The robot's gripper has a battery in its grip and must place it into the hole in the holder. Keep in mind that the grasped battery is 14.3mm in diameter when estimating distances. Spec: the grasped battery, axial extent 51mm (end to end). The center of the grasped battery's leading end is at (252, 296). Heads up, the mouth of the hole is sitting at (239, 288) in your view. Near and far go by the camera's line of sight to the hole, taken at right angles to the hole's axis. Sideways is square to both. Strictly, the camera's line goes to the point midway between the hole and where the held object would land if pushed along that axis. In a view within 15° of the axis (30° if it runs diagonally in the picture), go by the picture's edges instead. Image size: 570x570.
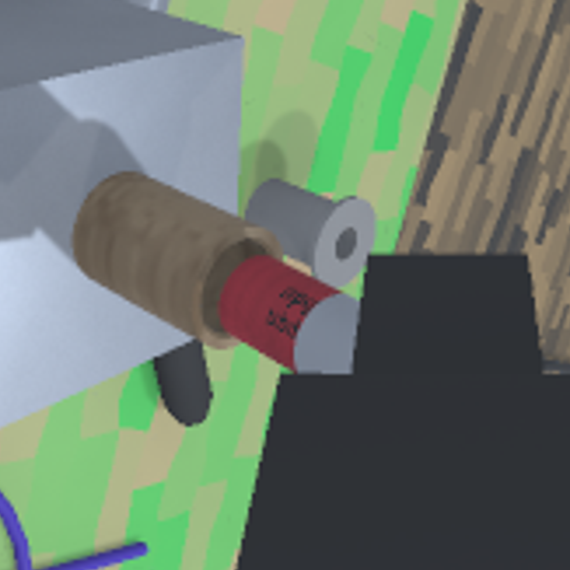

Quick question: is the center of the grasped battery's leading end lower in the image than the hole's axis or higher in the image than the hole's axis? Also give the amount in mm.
0.2 mm lower
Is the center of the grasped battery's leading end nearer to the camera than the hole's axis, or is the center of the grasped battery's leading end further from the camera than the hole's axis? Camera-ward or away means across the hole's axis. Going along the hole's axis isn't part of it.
Further
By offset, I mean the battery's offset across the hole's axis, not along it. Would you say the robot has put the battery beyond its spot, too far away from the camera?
Yes
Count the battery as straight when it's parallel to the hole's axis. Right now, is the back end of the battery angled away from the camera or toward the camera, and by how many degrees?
Toward the camera, 6.6 degrees
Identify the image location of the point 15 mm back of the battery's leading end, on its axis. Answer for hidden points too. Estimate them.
(315, 330)
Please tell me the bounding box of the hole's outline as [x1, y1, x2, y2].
[203, 241, 273, 335]
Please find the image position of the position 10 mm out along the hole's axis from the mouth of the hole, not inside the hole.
(285, 311)
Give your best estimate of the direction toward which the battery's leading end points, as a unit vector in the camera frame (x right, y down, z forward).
[-0.75, -0.25, 0.62]
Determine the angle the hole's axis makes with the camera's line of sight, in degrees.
51.7
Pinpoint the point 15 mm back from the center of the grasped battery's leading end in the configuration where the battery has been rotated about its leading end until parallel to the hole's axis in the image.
(323, 330)
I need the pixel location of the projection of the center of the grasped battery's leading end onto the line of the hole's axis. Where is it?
(247, 292)
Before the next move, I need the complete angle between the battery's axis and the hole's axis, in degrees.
6.9
